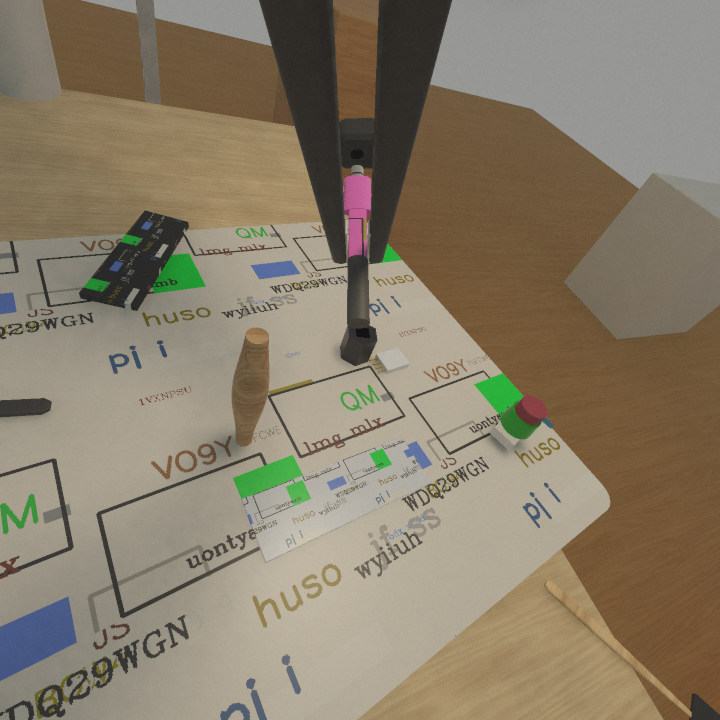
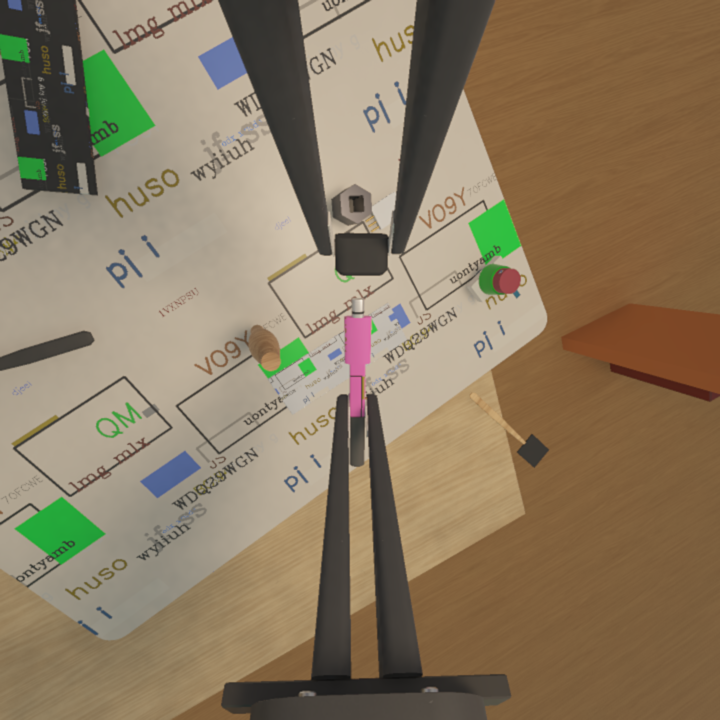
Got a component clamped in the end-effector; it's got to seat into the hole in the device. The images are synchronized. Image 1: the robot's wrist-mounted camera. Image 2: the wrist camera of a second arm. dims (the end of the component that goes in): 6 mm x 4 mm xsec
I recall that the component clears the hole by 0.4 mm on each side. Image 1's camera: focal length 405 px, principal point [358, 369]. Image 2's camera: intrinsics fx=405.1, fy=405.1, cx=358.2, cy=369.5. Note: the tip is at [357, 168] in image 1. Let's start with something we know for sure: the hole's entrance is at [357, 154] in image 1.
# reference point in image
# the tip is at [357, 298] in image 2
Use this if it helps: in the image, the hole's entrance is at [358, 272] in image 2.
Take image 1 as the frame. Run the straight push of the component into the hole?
Yes. It's lined up and straight, so push it straight in.
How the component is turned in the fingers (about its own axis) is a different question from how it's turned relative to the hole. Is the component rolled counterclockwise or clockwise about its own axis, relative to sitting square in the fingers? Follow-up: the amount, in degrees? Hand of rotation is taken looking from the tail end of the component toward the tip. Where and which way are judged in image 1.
0°
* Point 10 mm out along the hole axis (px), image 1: [357, 166]
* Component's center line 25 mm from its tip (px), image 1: [357, 201]
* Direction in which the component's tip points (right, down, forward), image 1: [-0.01, -0.86, 0.51]
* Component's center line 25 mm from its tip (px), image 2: [357, 348]
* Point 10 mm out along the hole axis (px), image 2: [357, 294]
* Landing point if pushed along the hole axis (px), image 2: [358, 272]
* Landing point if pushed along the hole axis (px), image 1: [357, 154]
